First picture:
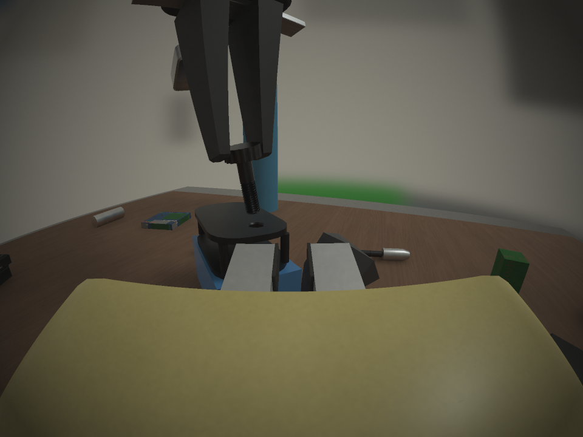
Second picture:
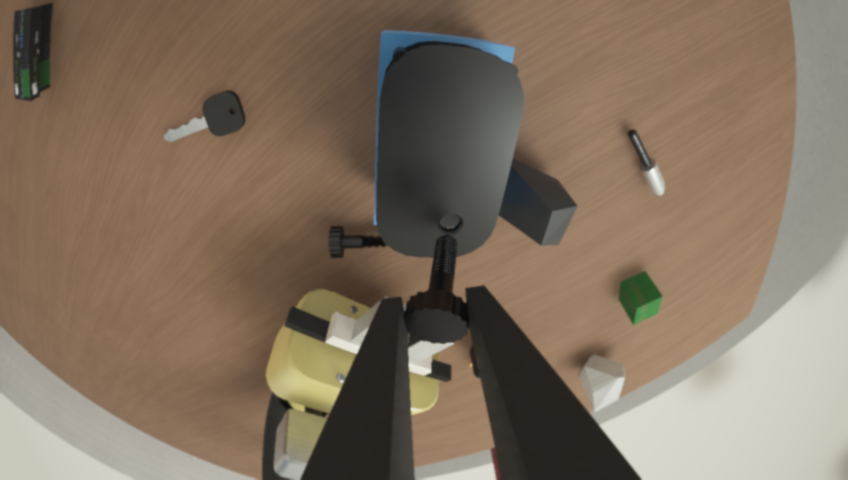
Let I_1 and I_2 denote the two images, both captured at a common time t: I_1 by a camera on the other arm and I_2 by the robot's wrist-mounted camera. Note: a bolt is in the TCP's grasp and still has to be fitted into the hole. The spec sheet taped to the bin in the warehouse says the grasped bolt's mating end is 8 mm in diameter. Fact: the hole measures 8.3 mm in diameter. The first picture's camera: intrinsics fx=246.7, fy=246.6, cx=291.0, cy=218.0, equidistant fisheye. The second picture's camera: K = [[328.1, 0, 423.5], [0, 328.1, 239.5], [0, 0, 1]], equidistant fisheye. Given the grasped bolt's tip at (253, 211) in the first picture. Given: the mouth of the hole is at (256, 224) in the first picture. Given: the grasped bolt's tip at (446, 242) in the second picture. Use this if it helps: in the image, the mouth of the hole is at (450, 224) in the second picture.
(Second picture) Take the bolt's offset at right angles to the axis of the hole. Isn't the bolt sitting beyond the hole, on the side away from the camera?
Yes
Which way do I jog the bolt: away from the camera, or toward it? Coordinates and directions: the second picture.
toward
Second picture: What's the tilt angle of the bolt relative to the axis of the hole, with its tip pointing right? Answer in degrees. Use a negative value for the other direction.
+13
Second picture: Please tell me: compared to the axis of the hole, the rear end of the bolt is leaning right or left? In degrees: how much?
left, 13°
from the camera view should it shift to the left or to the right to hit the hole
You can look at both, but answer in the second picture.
to the right
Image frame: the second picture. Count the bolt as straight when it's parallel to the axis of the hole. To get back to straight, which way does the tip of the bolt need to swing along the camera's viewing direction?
Away from the camera
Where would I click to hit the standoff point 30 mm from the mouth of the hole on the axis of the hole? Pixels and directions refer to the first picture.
(255, 171)
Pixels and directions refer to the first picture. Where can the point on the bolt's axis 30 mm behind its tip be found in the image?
(243, 157)
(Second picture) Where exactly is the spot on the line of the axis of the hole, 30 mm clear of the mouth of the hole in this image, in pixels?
(463, 280)
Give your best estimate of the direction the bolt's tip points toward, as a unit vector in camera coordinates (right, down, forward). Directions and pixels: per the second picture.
[0.14, -0.67, 0.73]
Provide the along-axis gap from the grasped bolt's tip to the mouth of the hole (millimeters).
8.6 mm
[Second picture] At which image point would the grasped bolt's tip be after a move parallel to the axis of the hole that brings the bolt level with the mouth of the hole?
(443, 228)
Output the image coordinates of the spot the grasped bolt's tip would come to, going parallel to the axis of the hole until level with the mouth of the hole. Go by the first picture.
(253, 226)
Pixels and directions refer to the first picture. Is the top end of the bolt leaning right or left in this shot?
Left.
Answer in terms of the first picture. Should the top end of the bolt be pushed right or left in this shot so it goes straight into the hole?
Right.
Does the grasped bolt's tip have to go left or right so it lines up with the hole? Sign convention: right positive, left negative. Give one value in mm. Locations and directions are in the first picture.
+1.5
